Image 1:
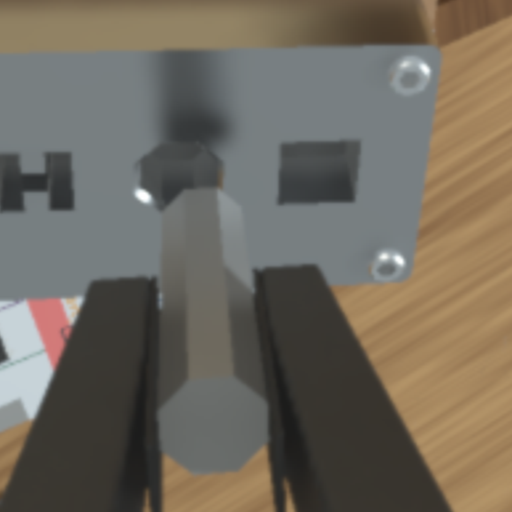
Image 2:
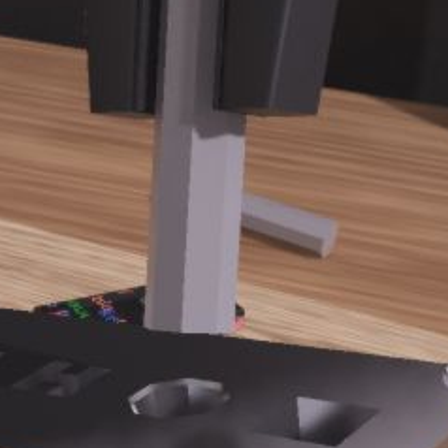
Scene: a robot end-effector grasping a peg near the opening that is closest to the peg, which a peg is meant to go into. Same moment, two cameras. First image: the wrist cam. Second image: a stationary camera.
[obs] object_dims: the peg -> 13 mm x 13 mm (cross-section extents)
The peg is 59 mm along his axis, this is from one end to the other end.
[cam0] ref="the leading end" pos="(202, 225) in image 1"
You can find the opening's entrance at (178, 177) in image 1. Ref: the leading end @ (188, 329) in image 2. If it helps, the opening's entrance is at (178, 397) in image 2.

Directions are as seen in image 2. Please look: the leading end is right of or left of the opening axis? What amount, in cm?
0.28 cm right
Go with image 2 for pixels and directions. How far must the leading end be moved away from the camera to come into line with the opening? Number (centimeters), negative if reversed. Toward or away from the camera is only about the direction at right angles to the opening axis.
0.21
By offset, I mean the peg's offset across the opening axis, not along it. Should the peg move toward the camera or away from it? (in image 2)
away
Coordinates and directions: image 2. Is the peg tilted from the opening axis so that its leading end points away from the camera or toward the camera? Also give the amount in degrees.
16° toward
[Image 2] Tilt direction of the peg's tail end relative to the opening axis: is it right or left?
Right
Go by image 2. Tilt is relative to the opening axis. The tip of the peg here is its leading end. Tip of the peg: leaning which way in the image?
Left
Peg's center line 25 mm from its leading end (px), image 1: (206, 294)
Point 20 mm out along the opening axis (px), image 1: (182, 259)
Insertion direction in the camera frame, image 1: [-0.13, -0.57, 0.81]
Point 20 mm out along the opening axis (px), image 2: (164, 281)
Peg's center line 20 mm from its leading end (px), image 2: (195, 202)
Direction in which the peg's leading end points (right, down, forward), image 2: [-0.04, 1.00, 0.09]
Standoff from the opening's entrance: 1.23 cm
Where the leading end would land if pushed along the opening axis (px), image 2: (196, 401)
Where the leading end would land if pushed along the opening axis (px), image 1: (199, 177)
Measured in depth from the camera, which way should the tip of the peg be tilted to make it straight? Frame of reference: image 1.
Toward the camera
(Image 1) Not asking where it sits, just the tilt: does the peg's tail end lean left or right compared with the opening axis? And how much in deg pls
0°
